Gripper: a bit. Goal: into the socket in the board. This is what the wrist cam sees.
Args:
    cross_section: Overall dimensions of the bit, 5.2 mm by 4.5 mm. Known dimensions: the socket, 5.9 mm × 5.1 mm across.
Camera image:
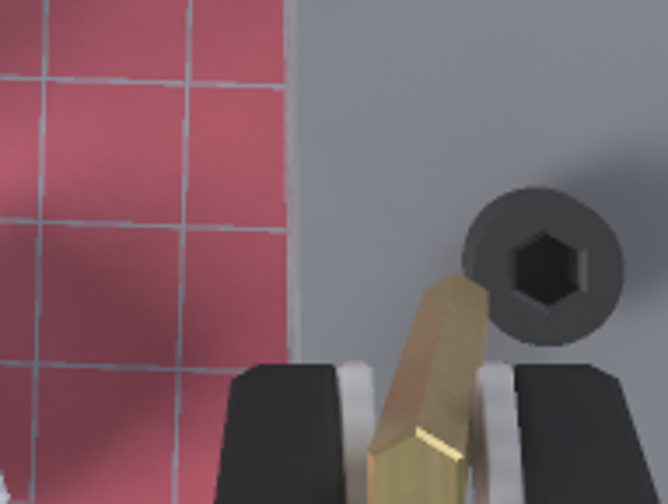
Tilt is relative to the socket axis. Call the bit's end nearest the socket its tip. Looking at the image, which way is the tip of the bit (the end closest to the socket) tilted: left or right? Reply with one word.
right

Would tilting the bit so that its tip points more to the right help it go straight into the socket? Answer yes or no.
no

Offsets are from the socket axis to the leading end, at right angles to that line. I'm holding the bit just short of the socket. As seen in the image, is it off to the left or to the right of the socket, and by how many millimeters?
To the left, 10 mm
